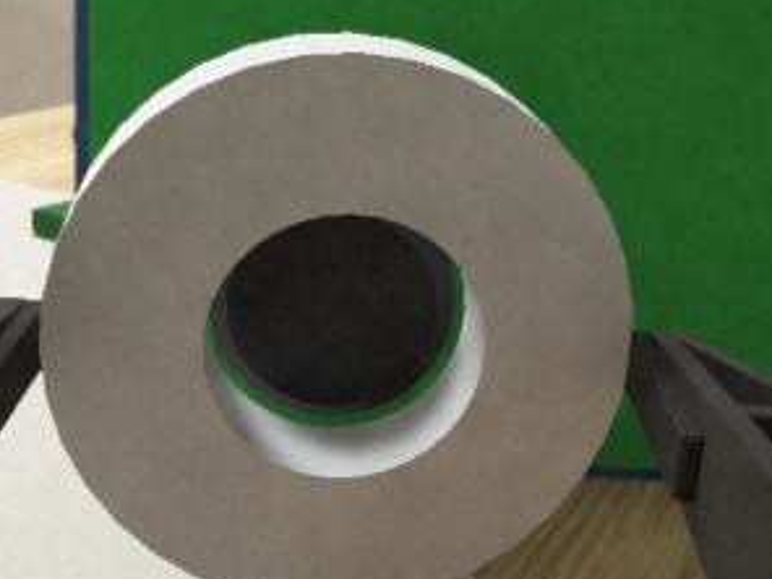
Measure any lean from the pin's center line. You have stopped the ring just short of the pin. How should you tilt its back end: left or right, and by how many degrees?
Left, 4°
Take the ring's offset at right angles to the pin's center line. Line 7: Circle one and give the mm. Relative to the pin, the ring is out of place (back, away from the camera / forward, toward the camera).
Forward, toward the camera, 1.2 mm
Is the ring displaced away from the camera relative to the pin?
No
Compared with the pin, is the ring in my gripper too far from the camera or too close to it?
It's too close to the camera.
